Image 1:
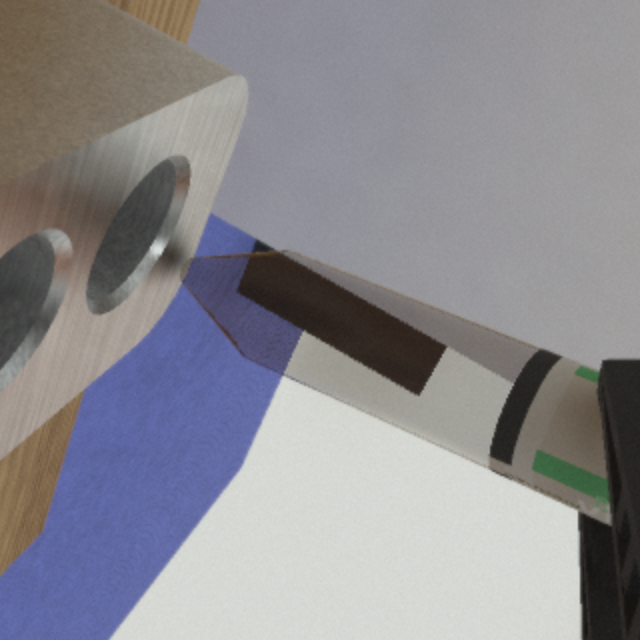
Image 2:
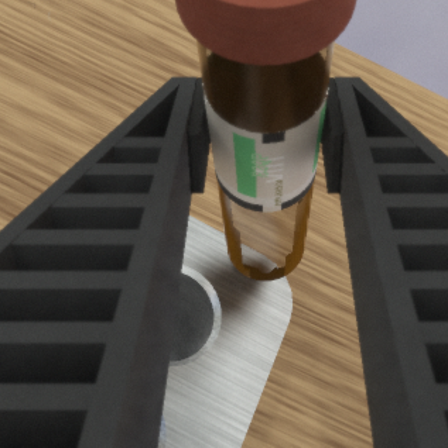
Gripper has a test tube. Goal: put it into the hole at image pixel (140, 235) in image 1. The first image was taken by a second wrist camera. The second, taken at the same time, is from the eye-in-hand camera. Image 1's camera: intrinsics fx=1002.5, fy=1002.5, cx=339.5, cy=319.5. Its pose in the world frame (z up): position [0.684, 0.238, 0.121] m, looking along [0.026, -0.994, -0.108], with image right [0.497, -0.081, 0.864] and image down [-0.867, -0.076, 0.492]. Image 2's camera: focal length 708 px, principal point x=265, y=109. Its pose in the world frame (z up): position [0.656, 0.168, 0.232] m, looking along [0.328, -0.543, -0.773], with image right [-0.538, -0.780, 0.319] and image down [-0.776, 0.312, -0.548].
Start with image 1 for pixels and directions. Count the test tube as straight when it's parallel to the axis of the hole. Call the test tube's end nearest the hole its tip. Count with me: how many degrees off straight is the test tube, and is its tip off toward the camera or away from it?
18 degrees, away from the camera.
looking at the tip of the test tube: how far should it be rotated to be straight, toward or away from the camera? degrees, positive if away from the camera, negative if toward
-18°
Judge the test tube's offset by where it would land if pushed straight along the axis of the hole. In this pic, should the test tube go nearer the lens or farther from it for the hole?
Nearer
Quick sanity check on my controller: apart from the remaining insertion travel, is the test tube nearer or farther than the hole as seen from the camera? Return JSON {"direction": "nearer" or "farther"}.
{"direction": "farther"}
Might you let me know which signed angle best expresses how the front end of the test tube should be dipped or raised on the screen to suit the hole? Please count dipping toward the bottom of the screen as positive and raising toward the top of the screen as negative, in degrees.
-6°
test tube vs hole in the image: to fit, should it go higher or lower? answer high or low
high
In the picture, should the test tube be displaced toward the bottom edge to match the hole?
No
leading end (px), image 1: x=189, y=270
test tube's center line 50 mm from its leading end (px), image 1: x=481, y=394
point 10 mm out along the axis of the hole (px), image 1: x=207, y=273
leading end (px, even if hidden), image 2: x=265, y=264
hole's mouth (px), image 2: x=170, y=312
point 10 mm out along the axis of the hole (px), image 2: x=180, y=296
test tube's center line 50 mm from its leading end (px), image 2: x=265, y=177
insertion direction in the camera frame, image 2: [-0.32, 0.55, 0.77]
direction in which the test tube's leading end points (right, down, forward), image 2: [0.00, 0.50, 0.87]
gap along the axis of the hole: 1 mm
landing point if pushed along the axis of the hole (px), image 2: x=264, y=265
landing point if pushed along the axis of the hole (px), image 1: x=184, y=268
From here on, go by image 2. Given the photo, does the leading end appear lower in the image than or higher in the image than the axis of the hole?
higher
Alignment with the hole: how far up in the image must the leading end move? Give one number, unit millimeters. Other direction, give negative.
-14
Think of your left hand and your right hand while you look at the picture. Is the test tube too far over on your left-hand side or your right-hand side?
It's too far over on the right-hand side.
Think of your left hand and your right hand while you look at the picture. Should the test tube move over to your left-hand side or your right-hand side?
It should move over to the left-hand side.
